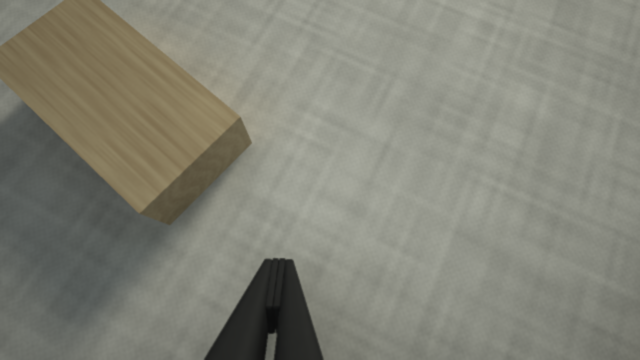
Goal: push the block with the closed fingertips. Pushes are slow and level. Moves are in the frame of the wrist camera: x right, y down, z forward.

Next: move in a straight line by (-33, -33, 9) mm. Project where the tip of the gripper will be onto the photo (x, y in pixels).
(184, 164)

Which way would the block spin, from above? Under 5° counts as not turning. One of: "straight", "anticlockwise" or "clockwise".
straight

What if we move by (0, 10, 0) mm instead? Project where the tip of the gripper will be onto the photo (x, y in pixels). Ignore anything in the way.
(280, 303)

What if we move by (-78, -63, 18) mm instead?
(67, 80)

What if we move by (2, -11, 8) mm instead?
(289, 231)
